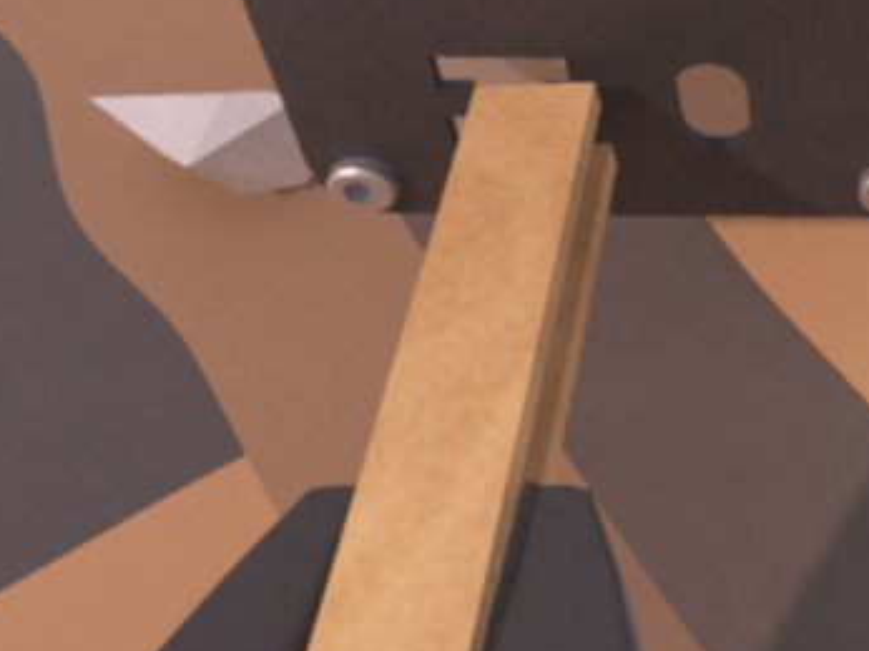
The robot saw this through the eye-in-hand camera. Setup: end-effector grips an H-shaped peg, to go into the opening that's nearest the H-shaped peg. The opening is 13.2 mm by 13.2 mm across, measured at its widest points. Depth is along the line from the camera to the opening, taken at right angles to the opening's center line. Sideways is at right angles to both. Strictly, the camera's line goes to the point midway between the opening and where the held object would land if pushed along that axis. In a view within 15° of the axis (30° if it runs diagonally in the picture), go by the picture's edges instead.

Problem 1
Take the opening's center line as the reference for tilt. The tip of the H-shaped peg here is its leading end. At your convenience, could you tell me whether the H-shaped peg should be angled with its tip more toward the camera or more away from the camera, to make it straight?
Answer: Toward
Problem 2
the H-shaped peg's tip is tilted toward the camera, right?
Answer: no
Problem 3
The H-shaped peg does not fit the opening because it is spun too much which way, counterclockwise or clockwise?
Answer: counterclockwise
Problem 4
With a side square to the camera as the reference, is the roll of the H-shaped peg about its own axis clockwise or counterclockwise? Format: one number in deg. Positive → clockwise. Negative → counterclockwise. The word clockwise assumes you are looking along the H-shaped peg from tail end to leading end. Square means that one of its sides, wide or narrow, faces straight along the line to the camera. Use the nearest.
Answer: -22
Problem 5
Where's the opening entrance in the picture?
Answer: [508, 105]
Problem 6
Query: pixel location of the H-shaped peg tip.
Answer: [547, 127]
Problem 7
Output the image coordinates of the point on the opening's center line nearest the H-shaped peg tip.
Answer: [503, 124]
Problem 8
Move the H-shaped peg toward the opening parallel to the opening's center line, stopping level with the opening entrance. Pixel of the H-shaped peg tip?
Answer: [552, 108]
